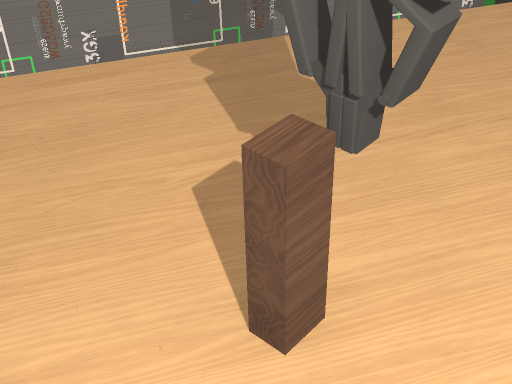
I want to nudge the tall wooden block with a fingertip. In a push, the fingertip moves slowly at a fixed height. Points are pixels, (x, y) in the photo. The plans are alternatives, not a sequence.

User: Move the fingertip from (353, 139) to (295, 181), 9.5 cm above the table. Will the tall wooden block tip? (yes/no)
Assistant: yes

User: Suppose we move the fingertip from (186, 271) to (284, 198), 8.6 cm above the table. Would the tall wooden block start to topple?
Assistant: Yes

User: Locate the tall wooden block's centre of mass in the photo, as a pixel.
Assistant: (288, 241)
